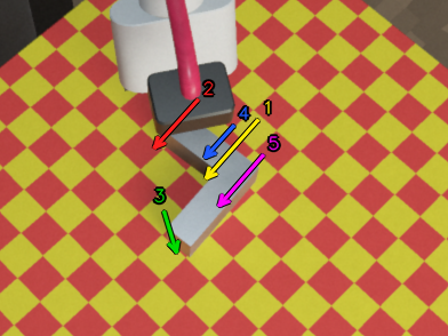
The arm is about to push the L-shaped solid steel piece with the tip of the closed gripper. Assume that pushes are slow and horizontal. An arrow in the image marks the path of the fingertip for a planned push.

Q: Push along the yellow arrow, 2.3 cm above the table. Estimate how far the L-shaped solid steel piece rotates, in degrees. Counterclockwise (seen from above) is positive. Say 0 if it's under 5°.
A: 0
